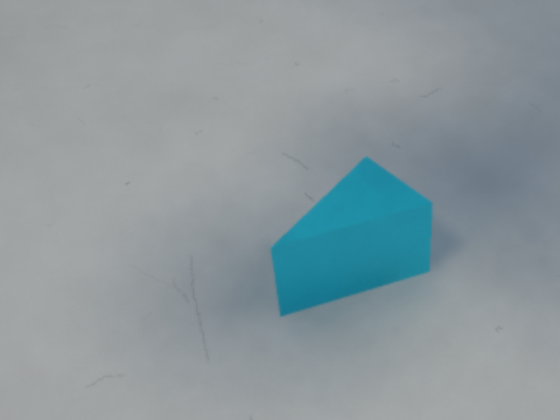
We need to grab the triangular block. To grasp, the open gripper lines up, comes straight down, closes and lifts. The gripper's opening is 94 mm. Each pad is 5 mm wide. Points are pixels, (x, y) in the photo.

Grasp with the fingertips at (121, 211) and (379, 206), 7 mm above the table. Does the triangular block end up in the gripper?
No.
